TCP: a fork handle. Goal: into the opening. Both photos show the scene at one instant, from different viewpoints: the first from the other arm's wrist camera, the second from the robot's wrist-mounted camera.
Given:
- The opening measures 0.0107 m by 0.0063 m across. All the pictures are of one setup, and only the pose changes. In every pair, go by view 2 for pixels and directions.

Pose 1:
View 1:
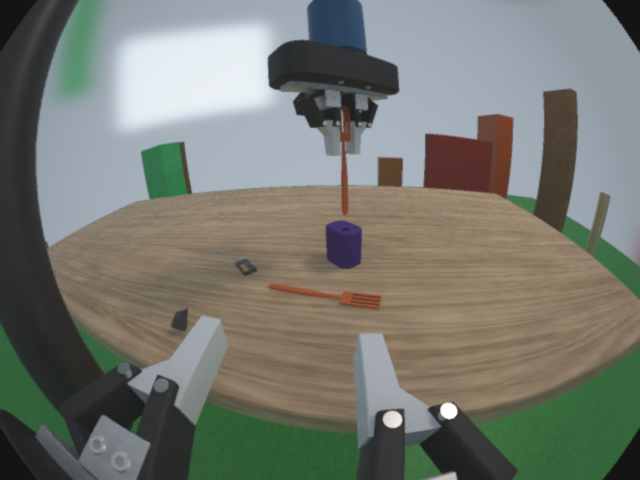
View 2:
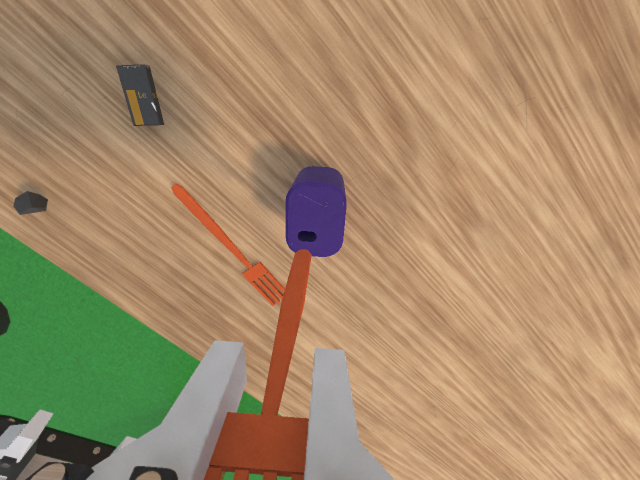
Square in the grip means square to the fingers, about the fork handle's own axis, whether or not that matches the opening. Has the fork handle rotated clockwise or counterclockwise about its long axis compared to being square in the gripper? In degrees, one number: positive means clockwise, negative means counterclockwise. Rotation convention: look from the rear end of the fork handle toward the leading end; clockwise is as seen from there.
0.0
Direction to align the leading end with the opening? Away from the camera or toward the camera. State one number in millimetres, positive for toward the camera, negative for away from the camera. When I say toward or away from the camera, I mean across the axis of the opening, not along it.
0.0
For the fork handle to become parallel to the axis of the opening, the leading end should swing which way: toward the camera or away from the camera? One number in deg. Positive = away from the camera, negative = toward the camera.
0.0
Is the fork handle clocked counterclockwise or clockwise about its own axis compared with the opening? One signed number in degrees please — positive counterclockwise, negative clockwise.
0.0
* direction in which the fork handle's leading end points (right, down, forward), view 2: [0.05, -0.42, 0.91]

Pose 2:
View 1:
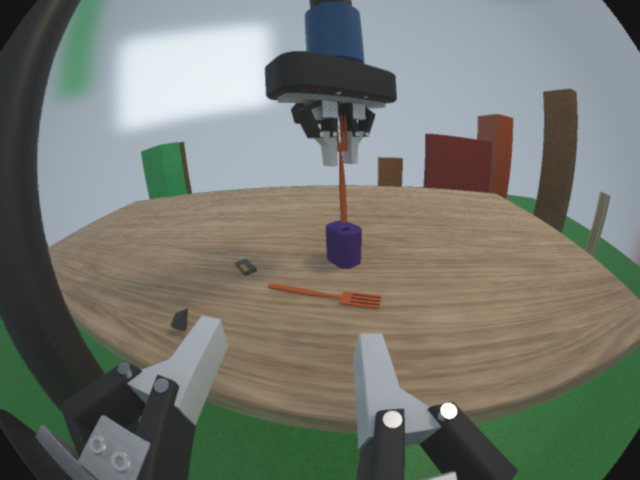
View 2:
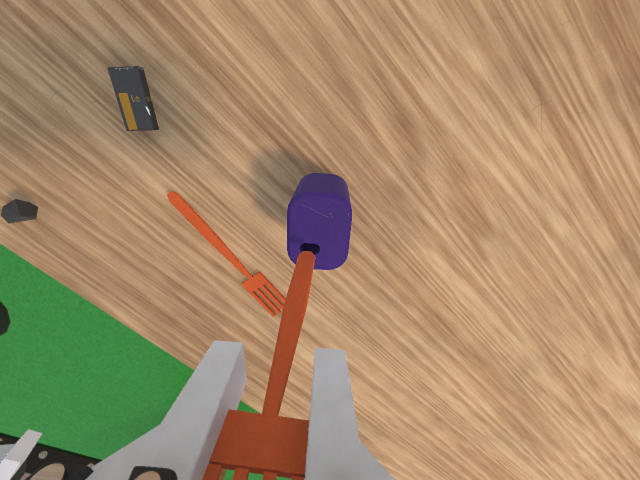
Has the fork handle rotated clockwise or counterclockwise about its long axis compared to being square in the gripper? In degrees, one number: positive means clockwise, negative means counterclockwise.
3.3
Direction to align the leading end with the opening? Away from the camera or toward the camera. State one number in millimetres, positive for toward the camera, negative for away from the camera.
-1.3
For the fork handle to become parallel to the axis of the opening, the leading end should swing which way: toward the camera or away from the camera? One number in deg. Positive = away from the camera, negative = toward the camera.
-0.5
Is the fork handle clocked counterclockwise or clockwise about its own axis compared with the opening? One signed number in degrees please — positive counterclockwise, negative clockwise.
-3.3
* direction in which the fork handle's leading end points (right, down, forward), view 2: [0.07, -0.40, 0.91]

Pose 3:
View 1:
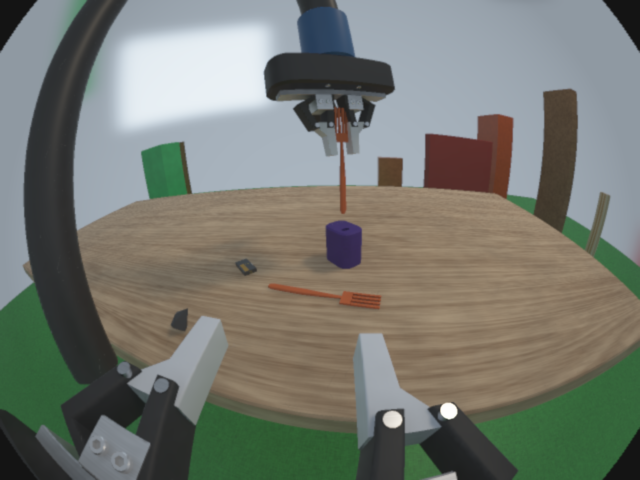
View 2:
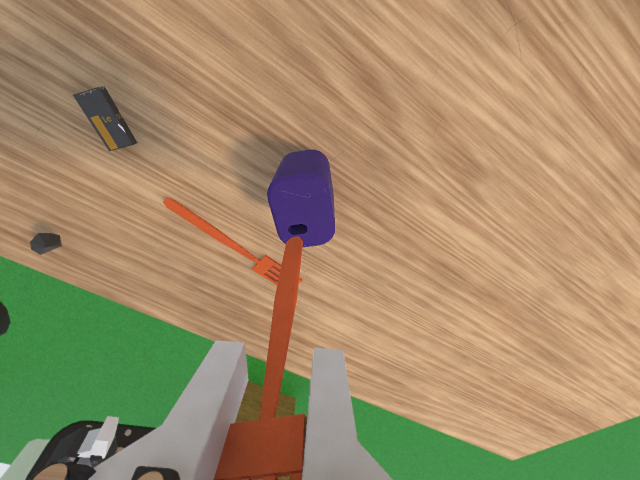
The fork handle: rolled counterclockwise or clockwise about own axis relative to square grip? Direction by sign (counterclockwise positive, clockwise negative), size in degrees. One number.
17.3
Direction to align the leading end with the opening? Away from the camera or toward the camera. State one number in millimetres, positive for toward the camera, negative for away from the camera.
-5.1
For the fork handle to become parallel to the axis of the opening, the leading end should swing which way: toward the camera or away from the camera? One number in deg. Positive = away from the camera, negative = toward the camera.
-2.0
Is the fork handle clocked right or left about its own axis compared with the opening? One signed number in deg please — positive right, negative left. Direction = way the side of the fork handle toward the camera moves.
-5.7
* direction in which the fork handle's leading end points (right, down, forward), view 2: [0.00, -0.51, 0.86]

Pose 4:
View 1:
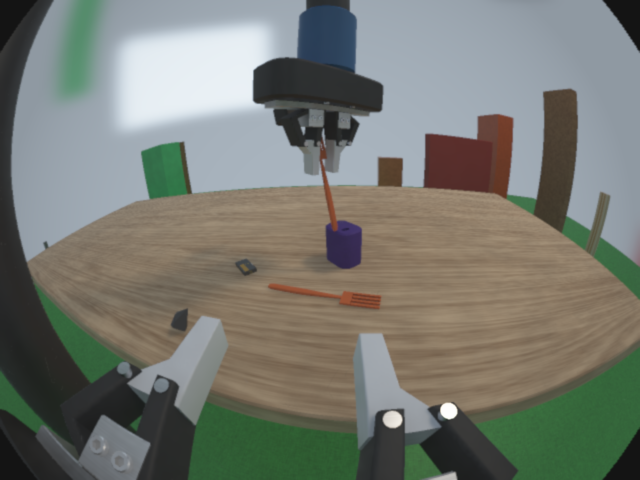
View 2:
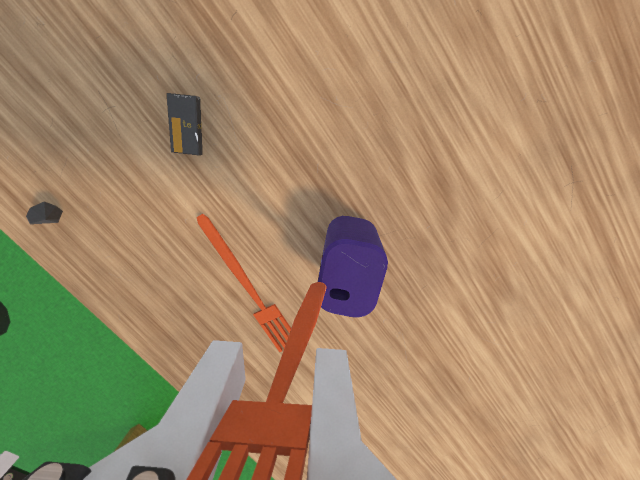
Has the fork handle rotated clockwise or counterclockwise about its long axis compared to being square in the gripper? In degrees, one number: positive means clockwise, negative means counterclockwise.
-5.8
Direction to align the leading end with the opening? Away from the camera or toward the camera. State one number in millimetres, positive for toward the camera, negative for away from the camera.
-5.0
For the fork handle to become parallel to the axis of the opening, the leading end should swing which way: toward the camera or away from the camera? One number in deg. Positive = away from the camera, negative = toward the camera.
-9.6
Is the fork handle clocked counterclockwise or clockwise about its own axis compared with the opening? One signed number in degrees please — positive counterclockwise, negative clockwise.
13.6
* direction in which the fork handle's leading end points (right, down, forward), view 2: [0.13, -0.16, 0.98]

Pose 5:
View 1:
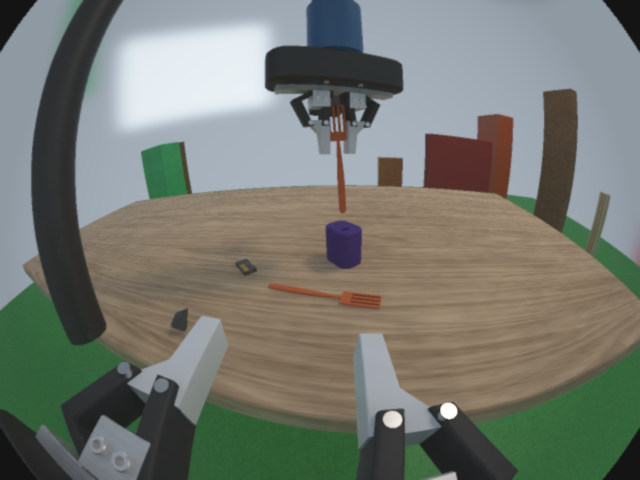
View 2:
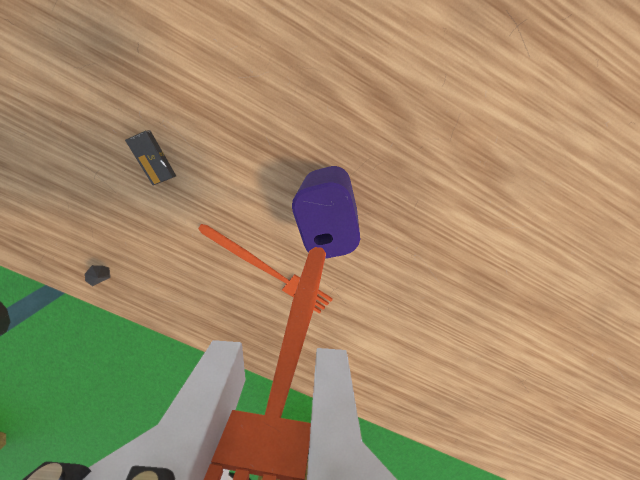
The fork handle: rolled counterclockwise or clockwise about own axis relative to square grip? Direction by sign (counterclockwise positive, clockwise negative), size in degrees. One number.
-0.3
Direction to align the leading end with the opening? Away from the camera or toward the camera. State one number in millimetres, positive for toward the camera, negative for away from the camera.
-3.4
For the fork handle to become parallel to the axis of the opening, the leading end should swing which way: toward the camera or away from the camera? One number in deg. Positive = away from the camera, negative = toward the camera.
1.1
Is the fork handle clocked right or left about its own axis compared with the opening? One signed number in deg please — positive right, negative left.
18.7
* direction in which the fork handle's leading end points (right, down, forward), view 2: [0.13, -0.43, 0.89]
